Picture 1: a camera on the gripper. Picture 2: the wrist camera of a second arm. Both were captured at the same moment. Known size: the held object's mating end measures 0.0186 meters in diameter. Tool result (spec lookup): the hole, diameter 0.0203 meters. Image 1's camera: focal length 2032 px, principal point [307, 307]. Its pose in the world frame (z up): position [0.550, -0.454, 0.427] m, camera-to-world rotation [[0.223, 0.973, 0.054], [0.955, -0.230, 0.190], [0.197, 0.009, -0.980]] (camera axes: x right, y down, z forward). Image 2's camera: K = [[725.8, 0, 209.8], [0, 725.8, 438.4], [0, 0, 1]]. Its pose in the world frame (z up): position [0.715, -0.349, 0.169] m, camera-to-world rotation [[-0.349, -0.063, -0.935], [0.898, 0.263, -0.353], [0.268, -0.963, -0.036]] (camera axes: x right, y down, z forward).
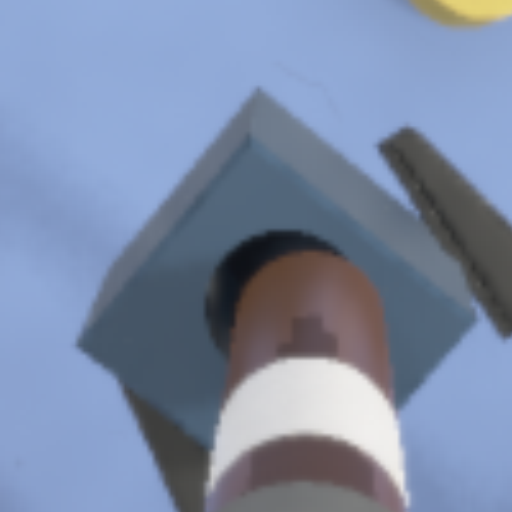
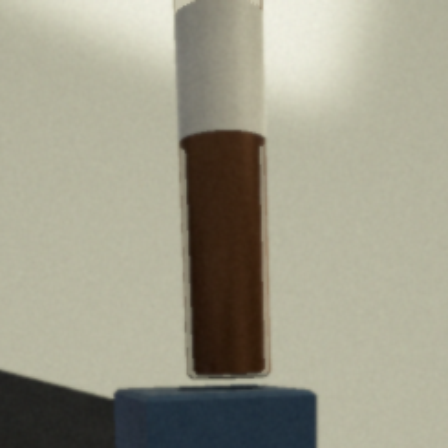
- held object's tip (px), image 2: [229, 377]

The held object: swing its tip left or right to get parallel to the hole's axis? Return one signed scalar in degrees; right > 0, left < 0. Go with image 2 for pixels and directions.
-1
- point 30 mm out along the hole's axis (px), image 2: [217, 251]
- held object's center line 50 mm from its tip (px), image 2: [222, 140]
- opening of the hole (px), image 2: [219, 388]
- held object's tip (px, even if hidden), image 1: [310, 322]
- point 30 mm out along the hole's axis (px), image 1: [281, 372]

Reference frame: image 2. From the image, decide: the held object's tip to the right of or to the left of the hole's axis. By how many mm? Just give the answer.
right, 2 mm
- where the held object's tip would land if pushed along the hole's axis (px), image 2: [229, 388]
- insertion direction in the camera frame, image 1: [0.00, -0.24, 0.97]

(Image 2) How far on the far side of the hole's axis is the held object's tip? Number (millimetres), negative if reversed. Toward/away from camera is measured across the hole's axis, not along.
-3
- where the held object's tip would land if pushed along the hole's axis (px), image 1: [310, 317]
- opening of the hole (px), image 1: [285, 308]

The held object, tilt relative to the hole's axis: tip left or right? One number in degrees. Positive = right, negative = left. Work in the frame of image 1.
0
